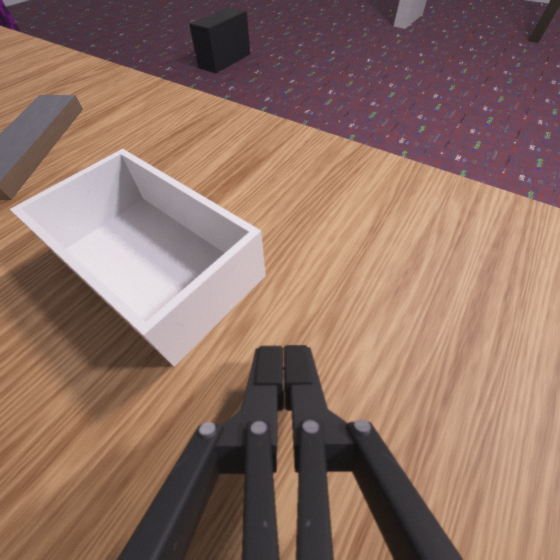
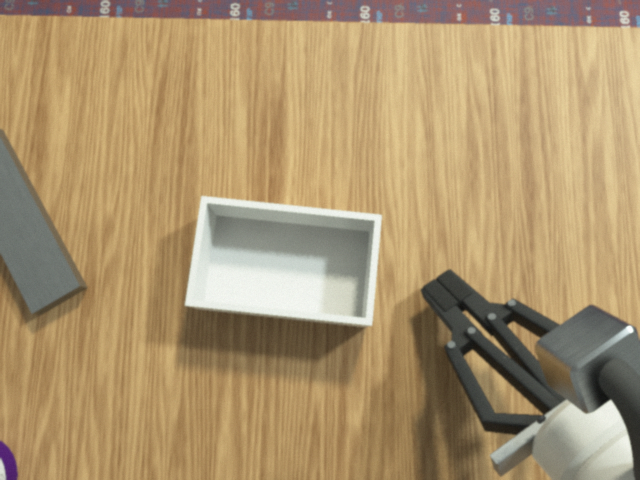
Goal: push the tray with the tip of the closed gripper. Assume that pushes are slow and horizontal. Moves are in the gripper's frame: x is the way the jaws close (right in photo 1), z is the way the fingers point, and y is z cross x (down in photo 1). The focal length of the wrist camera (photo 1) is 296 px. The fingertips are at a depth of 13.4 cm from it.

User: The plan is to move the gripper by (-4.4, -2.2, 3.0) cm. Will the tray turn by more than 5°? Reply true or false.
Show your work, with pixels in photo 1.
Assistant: The push goes from (283, 358) to (197, 290).
In photo 1, it goes mostly left.
The center of mass is at (148, 249).
The push's line passes through the center of mass.
Pushing left, through the center of mass, slides it with almost no turn.
Answer: false

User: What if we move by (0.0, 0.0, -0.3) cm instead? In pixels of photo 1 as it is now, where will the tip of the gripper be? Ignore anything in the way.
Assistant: (283, 361)

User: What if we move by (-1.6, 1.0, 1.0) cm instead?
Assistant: (251, 364)
